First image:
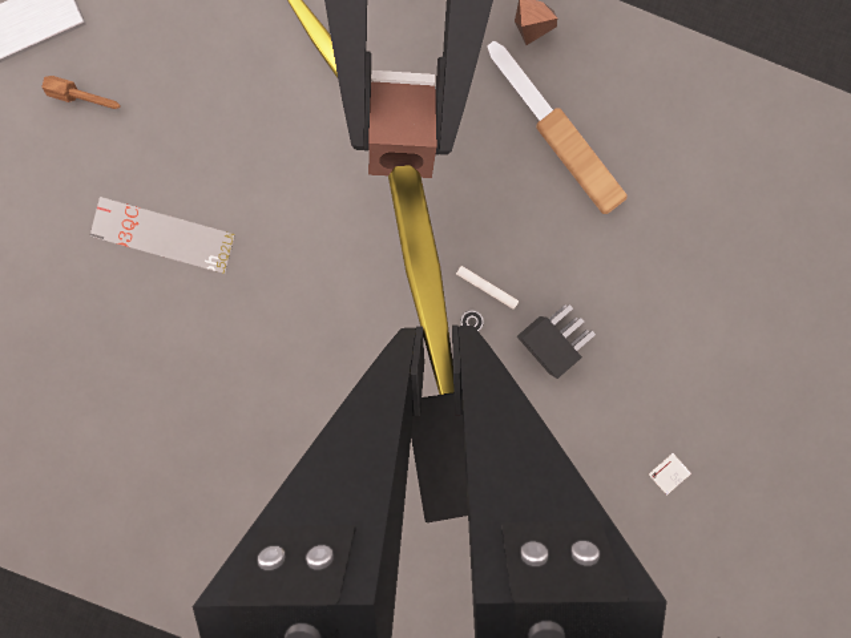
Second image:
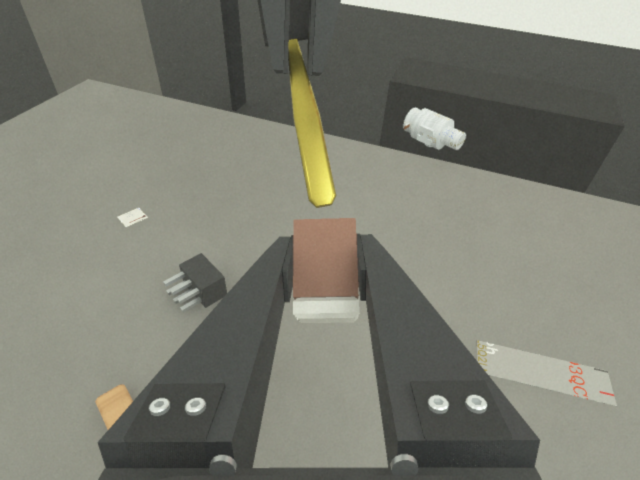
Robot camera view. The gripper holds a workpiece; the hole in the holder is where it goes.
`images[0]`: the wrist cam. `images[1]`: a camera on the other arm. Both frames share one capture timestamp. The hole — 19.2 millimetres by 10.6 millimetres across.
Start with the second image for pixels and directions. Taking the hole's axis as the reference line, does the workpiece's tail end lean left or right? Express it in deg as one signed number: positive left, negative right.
+9
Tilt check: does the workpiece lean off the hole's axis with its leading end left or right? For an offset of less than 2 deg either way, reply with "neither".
Right
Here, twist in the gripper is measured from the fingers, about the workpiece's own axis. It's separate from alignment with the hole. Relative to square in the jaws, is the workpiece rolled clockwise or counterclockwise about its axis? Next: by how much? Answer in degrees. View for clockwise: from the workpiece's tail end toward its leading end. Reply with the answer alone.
Clockwise, 9 deg
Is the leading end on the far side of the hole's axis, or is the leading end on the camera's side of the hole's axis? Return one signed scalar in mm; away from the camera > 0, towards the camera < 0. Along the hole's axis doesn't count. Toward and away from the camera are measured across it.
-5.3
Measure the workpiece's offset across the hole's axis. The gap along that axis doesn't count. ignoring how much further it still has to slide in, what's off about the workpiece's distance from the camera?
it's too close
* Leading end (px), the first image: (402, 168)
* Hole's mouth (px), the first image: (401, 161)
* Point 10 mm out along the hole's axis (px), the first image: (401, 179)
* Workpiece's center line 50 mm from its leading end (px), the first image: (423, 270)
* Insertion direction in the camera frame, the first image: [-0.01, -0.90, 0.44]
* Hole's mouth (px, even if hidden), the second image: (325, 226)
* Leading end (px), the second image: (324, 205)
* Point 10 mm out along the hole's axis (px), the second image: (325, 206)
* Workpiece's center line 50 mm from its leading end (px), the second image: (306, 117)
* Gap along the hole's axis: 8.4 mm
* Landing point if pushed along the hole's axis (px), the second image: (324, 222)
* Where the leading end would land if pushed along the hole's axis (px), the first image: (403, 152)
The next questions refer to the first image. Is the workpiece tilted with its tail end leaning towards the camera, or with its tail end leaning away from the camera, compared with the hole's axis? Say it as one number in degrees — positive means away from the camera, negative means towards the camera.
0
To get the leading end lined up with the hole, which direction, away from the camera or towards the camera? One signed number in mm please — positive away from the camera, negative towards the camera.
+5.3
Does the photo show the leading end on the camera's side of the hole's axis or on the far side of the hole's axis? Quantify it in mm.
Camera's side, 5.3 mm
